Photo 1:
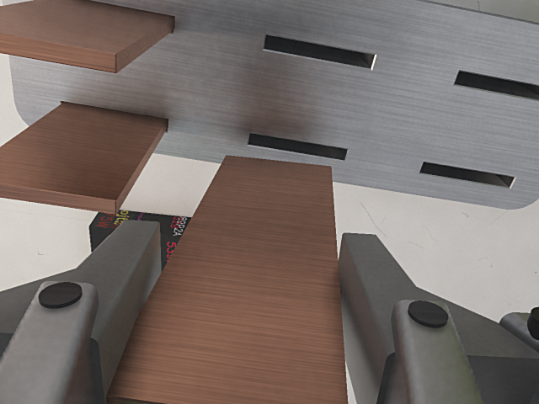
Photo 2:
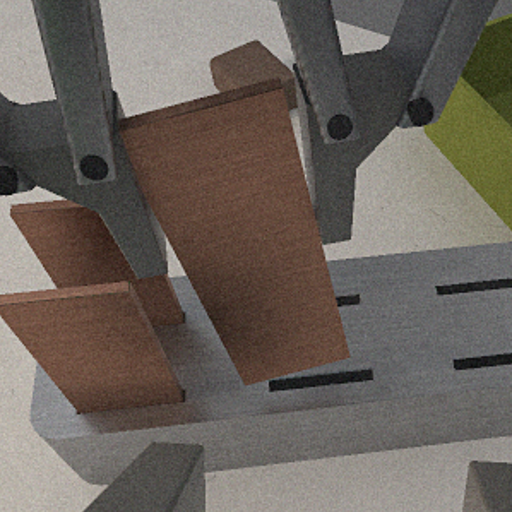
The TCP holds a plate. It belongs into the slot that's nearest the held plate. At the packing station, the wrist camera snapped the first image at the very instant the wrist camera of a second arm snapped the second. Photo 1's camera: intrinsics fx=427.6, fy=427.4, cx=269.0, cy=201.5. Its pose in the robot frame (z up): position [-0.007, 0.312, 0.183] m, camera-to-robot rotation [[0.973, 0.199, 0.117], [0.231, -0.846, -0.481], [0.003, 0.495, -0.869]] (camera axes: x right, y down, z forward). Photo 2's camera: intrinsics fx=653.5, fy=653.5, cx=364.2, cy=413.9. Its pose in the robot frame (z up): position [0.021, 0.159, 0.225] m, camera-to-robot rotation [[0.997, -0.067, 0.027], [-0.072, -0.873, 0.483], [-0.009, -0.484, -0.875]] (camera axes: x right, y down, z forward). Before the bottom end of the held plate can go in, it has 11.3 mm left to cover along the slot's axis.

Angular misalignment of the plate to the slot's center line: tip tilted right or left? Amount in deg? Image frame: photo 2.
right, 6°
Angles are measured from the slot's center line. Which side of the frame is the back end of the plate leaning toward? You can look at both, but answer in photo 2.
Left
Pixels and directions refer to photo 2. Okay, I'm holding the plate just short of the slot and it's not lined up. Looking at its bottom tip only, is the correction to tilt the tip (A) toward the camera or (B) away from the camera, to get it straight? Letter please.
B
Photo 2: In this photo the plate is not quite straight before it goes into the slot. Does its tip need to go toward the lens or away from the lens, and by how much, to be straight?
Away from the lens, 2°
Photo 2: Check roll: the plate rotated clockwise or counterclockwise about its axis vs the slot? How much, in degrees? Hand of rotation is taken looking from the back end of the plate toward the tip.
counterclockwise, 6°
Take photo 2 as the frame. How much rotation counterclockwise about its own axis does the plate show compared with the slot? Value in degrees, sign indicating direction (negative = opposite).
6
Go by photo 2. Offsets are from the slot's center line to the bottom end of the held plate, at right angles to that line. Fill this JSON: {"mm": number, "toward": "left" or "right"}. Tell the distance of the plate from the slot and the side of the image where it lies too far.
{"mm": 6.3, "toward": "left"}
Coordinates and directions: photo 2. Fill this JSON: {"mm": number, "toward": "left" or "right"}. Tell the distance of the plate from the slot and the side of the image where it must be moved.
{"mm": 6.3, "toward": "right"}
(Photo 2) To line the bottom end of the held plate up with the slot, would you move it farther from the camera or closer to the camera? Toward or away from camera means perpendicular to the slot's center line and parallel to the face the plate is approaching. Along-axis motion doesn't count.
farther
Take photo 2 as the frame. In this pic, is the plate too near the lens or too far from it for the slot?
Too near
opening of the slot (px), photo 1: (298, 147)
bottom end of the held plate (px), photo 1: (277, 165)
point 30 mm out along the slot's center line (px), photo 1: (305, 192)
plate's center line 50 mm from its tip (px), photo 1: (255, 264)
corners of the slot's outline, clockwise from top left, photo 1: (249, 133), (347, 149), (344, 160), (247, 144)
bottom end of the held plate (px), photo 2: (297, 367)
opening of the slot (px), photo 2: (320, 379)
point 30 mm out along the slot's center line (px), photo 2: (313, 318)
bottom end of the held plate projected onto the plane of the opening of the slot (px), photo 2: (300, 388)
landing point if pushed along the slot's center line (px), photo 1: (277, 150)
